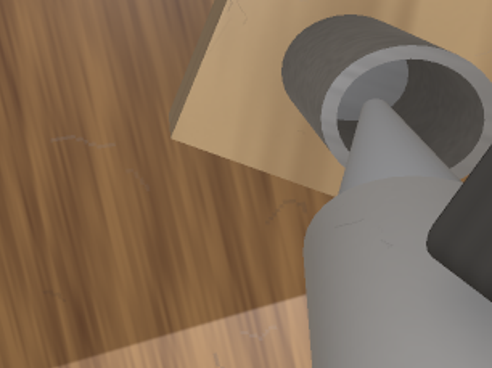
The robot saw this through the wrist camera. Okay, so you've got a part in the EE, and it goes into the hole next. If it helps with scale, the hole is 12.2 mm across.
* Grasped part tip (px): [375, 108]
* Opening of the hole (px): [408, 119]
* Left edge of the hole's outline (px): [337, 113]
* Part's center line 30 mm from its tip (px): [431, 311]
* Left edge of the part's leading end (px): [362, 107]
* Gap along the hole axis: 1.5 mm
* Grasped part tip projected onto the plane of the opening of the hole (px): [371, 105]
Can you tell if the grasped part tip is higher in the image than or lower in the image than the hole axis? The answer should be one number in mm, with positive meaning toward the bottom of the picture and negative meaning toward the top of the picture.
-1.1
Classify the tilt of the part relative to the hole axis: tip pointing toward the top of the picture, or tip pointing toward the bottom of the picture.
Up
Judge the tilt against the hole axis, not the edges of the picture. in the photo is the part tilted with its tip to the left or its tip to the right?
right
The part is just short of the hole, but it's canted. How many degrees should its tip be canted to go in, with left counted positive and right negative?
+5°
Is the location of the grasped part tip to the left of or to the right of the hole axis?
Left
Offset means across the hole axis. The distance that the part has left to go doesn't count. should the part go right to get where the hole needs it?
yes
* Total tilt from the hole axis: 15°
